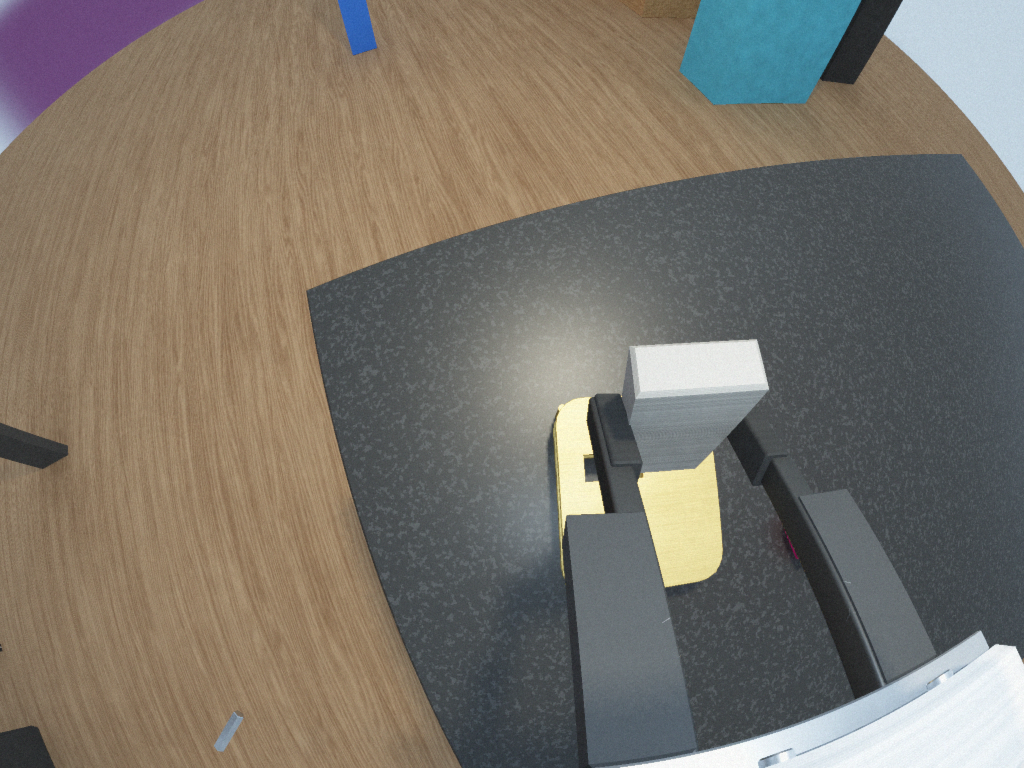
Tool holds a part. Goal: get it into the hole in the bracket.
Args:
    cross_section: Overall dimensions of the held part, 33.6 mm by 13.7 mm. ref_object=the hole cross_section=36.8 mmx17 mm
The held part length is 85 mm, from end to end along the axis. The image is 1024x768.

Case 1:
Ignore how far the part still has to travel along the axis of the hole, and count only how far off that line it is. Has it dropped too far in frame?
Yes
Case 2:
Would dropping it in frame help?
No
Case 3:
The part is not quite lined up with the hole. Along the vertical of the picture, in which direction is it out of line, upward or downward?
Downward
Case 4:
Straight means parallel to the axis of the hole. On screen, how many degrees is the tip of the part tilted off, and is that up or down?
6°, down
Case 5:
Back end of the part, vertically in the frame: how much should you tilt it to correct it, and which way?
6°, down
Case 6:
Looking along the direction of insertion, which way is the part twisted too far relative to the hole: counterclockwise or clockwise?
clockwise
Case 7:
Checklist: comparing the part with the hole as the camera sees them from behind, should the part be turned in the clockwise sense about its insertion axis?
No
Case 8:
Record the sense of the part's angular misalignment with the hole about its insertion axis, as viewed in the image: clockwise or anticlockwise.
clockwise
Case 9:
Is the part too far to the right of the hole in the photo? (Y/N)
N
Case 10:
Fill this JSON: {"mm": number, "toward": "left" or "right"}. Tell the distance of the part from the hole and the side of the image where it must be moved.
{"mm": 3.0, "toward": "right"}
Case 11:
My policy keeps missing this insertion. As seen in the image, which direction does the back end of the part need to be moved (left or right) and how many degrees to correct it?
Right, 10 degrees
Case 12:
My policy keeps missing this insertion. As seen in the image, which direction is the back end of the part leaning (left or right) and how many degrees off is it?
Left, 10 degrees
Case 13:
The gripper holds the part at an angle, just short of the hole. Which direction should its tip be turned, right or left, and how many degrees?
Left, 10 degrees
